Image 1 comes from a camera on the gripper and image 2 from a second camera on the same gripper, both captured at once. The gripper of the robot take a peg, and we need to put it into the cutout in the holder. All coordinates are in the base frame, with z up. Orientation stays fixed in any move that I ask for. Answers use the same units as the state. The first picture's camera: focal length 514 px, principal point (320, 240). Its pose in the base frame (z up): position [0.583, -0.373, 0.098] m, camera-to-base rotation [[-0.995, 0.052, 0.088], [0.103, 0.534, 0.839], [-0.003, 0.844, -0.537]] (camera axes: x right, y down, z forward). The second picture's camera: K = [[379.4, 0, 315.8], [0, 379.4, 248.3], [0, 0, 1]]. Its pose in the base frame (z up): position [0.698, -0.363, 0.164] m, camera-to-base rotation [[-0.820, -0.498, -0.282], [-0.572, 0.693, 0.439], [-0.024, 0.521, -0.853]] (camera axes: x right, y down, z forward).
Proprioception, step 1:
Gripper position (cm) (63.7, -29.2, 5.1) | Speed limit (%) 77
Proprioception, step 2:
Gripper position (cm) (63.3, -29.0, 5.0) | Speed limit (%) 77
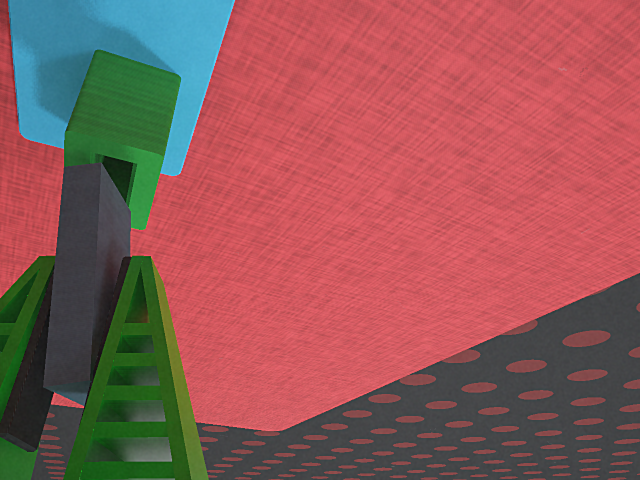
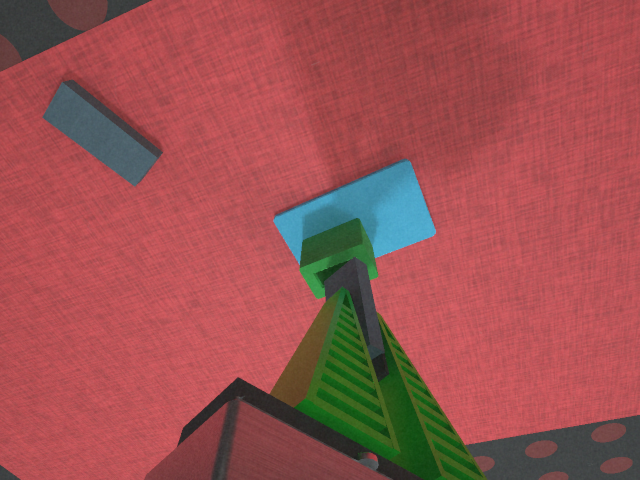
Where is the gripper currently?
(63.3, -29.0, 5.0)
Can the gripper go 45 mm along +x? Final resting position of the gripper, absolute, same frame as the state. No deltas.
(67.8, -29.0, 5.0)
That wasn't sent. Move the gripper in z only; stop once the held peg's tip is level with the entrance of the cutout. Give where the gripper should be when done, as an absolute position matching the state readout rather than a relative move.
(63.3, -29.0, 4.6)
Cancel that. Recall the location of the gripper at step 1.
(63.7, -29.2, 5.1)
